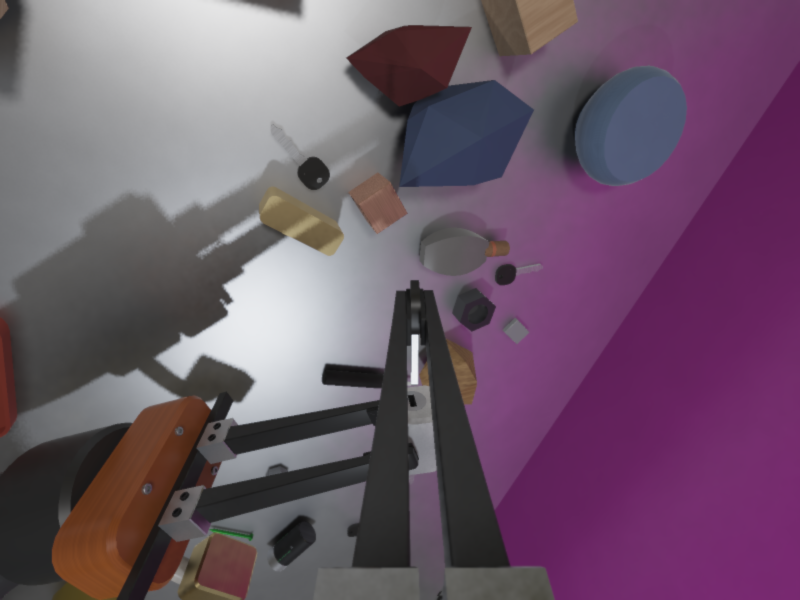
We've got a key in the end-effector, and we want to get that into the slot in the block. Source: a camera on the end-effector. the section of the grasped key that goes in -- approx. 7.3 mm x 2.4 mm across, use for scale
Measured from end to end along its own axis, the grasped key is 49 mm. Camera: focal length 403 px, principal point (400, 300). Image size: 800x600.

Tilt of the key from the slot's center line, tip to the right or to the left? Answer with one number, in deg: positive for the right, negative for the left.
0
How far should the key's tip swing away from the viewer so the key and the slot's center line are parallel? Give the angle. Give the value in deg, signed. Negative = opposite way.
+1
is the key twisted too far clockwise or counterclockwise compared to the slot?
clockwise
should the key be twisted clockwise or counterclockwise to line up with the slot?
counterclockwise
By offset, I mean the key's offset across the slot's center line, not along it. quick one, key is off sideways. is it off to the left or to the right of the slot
to the right
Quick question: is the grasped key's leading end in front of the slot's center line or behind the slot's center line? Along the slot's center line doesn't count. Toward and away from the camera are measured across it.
In front
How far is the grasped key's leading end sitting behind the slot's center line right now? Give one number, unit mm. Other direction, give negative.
-4
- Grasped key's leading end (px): (414, 383)
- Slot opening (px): (412, 400)
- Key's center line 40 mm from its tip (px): (414, 305)
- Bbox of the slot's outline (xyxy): [407, 394, 417, 407]
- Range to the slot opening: 19.5 cm
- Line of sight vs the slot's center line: 46°
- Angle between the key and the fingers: 90°
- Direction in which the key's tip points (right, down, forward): [0.01, 0.87, 0.49]
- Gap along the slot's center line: 14 mm
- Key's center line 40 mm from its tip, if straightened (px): (415, 305)
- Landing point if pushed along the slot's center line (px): (413, 407)
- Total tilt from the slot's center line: 1°
